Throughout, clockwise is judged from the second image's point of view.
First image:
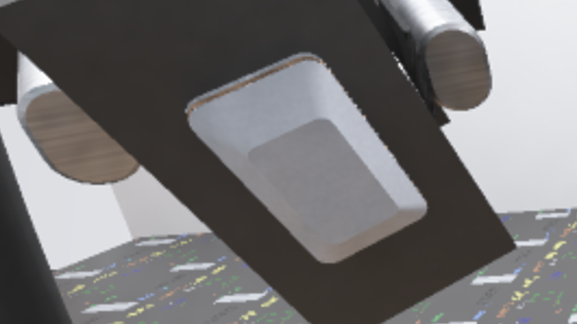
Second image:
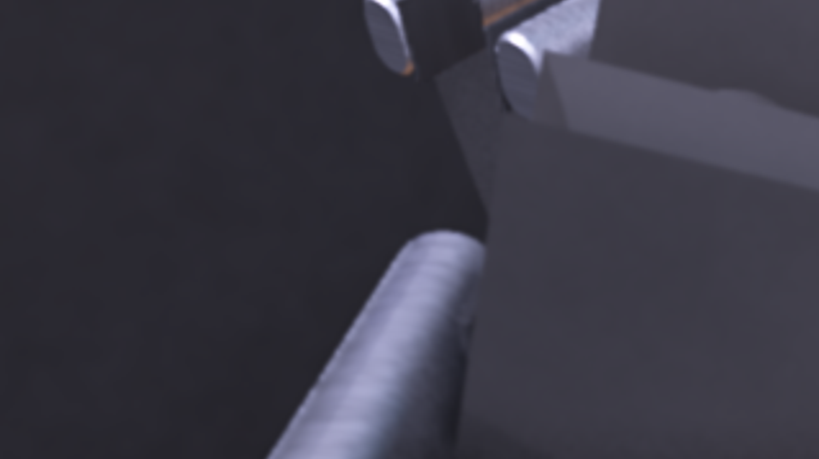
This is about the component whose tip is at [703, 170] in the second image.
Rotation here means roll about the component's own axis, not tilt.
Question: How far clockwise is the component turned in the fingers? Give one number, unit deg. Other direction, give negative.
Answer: 16
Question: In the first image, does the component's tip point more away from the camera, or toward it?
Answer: Toward
